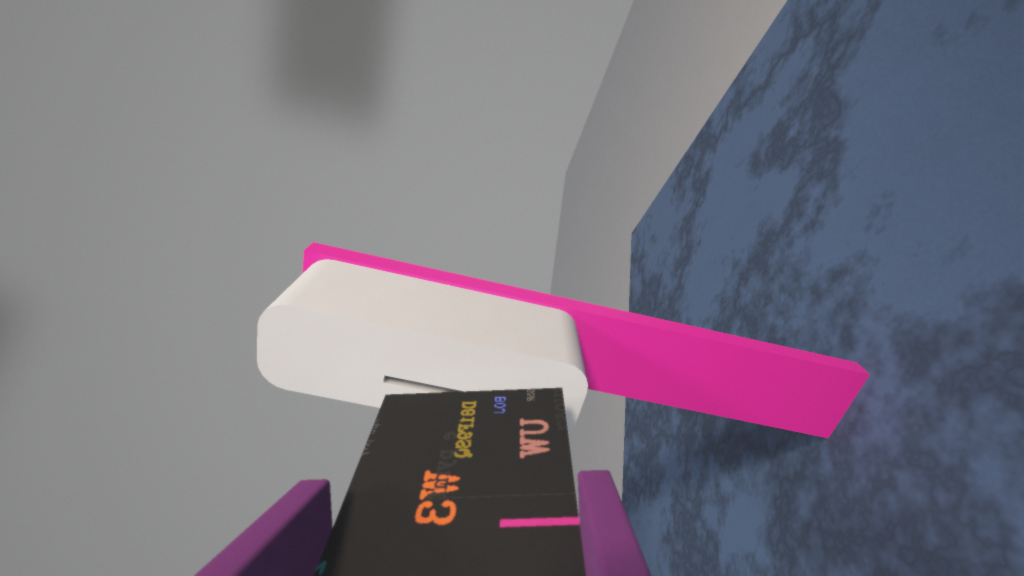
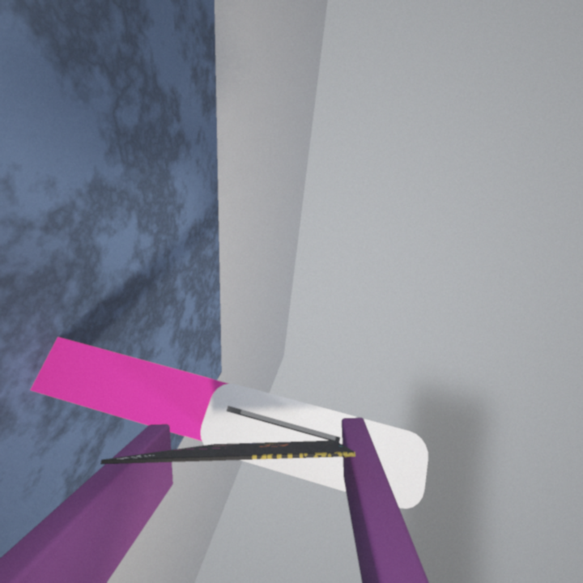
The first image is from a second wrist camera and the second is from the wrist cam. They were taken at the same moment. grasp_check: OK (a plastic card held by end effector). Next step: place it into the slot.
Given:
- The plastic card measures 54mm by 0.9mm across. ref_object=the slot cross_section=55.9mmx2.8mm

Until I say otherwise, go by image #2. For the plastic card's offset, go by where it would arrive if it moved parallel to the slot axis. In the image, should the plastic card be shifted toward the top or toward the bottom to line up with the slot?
Toward the top
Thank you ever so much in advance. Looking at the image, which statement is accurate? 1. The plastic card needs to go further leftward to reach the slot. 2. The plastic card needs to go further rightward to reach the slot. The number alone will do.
2
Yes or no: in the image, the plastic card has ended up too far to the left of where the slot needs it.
Yes
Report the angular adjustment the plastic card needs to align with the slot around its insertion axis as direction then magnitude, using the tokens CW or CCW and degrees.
CW 16
